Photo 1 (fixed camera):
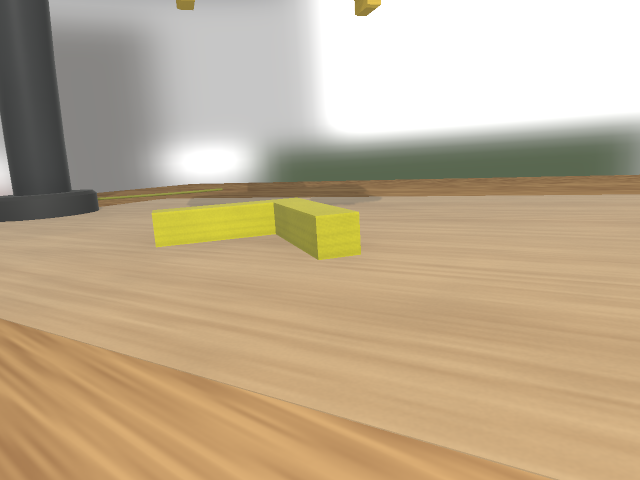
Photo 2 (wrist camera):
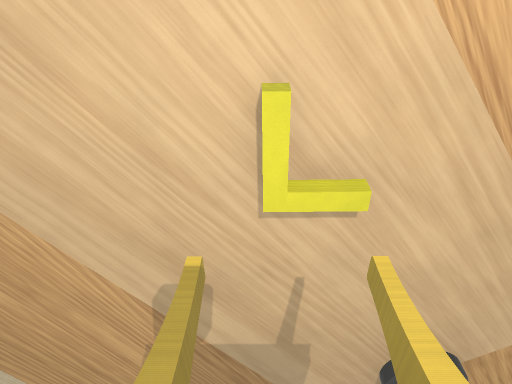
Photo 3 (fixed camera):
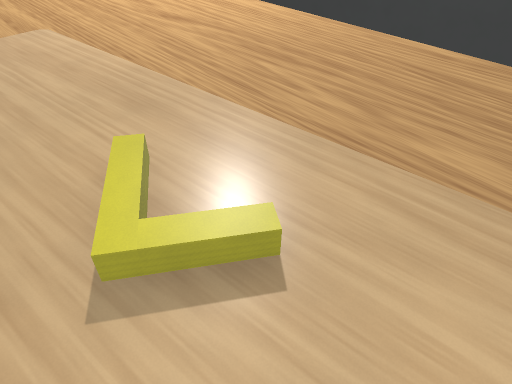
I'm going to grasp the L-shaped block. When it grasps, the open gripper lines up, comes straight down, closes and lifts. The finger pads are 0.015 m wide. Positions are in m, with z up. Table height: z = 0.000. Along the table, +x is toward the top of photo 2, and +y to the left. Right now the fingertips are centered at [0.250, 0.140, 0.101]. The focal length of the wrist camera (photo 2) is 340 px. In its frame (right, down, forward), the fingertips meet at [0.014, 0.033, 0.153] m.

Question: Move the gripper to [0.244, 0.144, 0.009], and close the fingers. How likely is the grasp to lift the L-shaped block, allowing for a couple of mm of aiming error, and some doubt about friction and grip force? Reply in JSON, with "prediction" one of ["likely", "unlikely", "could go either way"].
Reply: {"prediction": "likely"}
